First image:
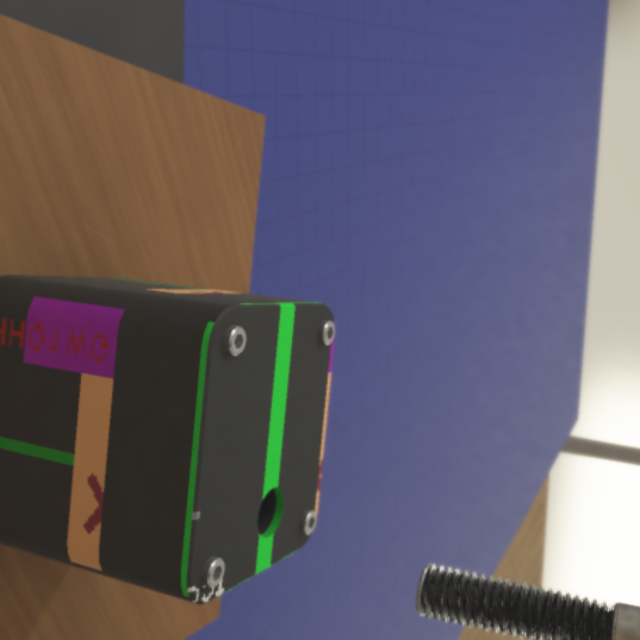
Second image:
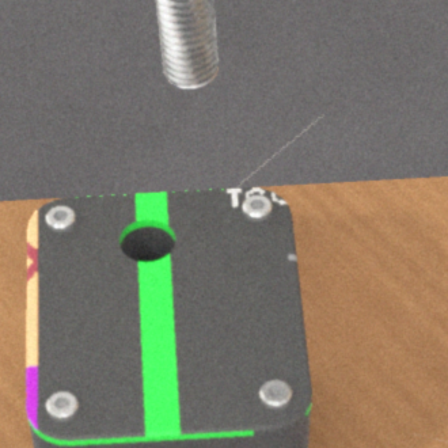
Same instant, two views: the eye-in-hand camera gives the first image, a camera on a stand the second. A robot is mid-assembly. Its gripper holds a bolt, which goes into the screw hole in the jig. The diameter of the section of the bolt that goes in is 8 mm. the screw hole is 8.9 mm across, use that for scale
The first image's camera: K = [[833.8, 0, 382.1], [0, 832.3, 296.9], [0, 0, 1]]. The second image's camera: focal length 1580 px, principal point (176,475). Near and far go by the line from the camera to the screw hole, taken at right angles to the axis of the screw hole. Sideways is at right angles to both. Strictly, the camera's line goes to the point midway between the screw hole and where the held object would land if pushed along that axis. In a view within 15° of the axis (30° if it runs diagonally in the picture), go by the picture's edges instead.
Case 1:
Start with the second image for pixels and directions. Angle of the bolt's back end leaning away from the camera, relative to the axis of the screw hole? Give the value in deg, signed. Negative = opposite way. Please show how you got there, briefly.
If it were straight, the bolt would be seen about 47° from end-on
It's seen about 45° from end-on
Its back end leans 47 - 45 = 2° closer to the camera, so its tip points farther from the camera
Answer: -2
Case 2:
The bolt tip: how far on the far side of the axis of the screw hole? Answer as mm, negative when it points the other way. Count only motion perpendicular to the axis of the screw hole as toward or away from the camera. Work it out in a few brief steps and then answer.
The second image: tip at (191,70), screw hole at (147,240)
The first image: tip at (423,589), screw hole at (271,512)
Let g be the gap along the axis, d the offset away from the second image's camera, and s the offset to the right in the second image
s ≈ 7.8 mm
In the second image it looks 23.4 mm out along the axis: 0.66 g + 0.75 d - 0.02 s = 23.4
In the first image it looks 5.7 mm across the axis (down is positive): 0.94 d + 0.33 s = 5.7
Solving: g = 31.9 mm, d = 3.3 mm
Answer: 3.3
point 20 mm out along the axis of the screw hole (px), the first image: (374,537)
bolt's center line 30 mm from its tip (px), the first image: (627,632)
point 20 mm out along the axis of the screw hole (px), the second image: (141,150)
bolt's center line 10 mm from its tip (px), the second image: (186,17)
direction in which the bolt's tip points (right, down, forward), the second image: [0.07, 0.51, 0.85]
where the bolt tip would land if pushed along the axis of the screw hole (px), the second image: (195,222)
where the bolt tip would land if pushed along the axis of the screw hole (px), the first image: (245,542)
